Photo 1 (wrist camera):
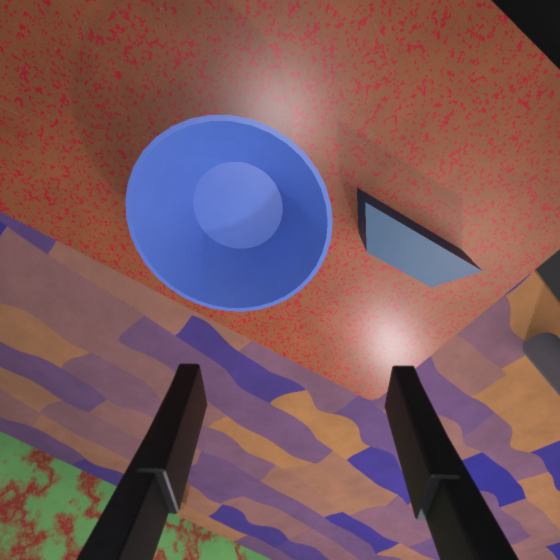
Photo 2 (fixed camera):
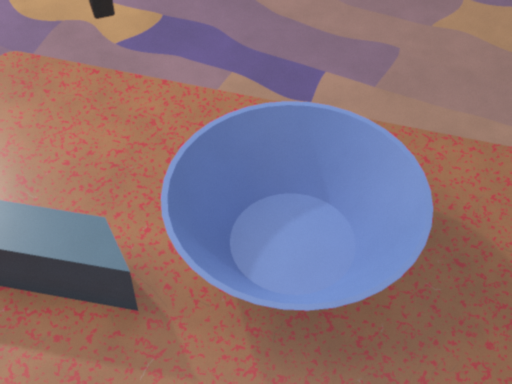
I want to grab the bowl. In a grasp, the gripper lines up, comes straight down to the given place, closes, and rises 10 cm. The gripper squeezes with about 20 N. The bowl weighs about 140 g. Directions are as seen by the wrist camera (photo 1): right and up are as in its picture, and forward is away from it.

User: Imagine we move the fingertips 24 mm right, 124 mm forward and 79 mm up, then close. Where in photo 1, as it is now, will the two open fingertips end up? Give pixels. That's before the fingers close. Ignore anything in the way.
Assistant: (271, 231) and (367, 230)

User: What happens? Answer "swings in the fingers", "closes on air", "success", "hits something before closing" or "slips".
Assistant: swings in the fingers
